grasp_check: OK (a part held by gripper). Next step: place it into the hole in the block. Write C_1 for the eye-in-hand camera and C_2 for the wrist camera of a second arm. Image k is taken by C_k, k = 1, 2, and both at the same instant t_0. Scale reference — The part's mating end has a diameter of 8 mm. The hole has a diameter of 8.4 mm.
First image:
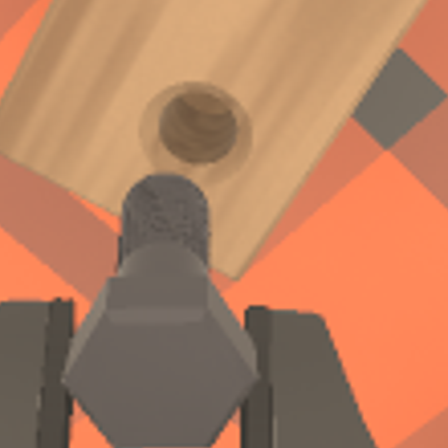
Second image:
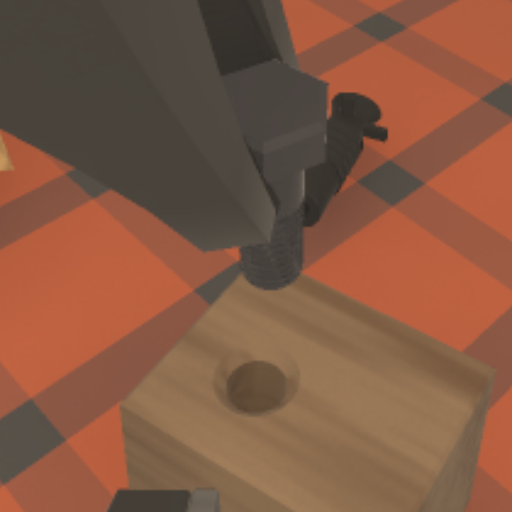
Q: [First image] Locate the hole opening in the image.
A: [195, 135]

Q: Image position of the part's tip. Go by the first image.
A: [165, 210]

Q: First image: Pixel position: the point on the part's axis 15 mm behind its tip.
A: [162, 292]

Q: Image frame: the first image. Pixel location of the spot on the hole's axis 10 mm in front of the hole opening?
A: [183, 174]

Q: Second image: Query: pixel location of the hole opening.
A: [256, 378]

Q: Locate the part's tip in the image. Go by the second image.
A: [271, 265]

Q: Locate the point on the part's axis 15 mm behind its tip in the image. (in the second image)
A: [270, 185]

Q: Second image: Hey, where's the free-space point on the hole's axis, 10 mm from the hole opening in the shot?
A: [256, 328]

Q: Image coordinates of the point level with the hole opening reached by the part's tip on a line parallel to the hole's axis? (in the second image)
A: [270, 379]

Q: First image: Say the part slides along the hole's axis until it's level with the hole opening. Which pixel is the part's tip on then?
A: [195, 118]

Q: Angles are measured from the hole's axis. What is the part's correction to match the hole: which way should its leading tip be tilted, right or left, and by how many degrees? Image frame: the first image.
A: Right, 7.0 degrees

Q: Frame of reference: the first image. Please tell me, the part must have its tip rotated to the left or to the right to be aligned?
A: To the right.

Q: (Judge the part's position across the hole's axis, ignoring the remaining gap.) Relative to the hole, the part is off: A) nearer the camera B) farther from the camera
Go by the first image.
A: A

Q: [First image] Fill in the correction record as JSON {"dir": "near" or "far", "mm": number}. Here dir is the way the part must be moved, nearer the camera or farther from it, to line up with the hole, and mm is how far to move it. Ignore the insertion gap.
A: {"dir": "far", "mm": 1.8}
